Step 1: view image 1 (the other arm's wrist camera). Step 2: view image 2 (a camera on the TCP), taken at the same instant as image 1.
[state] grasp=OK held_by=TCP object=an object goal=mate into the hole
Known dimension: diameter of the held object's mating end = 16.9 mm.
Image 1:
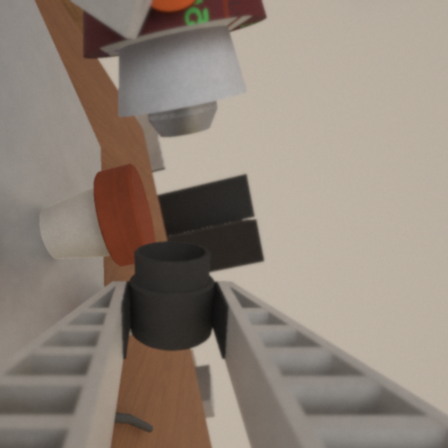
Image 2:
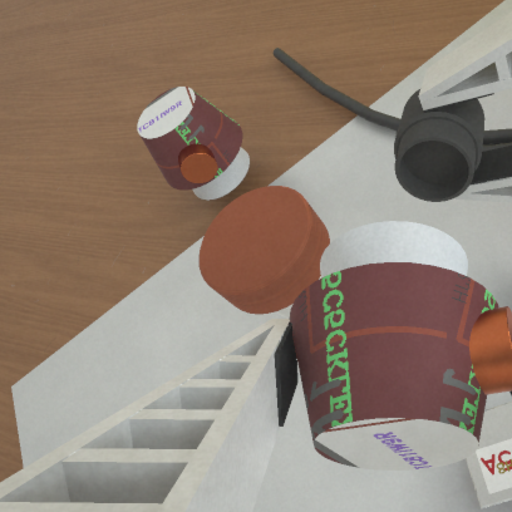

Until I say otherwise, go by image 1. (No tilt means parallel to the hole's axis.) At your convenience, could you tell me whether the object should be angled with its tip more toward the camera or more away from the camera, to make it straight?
Toward

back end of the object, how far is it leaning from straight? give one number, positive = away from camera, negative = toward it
-7°

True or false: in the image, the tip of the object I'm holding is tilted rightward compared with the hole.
True

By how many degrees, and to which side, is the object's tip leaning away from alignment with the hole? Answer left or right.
10 degrees, right

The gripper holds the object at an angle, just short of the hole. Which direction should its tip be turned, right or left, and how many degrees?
Left, 10 degrees

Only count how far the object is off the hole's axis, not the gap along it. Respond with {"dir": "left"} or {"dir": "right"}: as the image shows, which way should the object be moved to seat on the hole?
{"dir": "left"}

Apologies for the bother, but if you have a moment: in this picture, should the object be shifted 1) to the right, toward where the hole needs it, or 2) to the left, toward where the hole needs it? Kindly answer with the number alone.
2

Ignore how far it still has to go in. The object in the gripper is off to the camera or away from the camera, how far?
Away from the camera, 5 mm.

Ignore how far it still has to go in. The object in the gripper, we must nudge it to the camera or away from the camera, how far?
To the camera, 5 mm.

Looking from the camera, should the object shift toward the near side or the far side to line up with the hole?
Near side
